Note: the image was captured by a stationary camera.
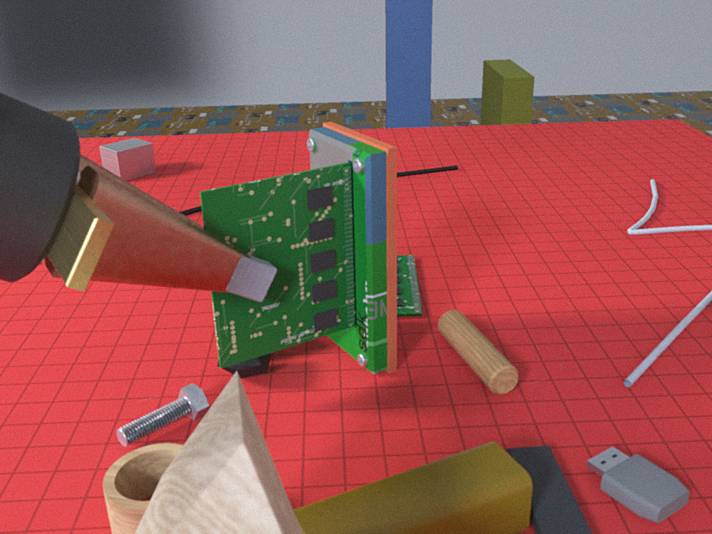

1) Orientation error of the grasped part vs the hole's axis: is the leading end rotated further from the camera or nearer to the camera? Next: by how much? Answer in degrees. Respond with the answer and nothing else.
0 degrees
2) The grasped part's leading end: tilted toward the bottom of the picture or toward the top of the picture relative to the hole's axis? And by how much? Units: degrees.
0 degrees
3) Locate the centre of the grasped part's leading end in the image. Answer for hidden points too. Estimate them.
x=352, y=247
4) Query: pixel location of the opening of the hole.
x=352, y=248
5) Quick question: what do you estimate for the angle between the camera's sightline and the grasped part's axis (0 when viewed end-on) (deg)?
62 degrees
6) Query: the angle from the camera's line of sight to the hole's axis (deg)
62 degrees
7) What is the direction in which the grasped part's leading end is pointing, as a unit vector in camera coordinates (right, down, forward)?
[0.85, -0.24, 0.47]
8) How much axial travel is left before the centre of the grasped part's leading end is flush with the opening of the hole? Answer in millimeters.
0.1 mm
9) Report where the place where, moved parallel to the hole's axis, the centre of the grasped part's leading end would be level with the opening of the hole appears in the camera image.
x=352, y=247
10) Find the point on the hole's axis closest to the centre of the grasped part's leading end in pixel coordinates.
x=352, y=248
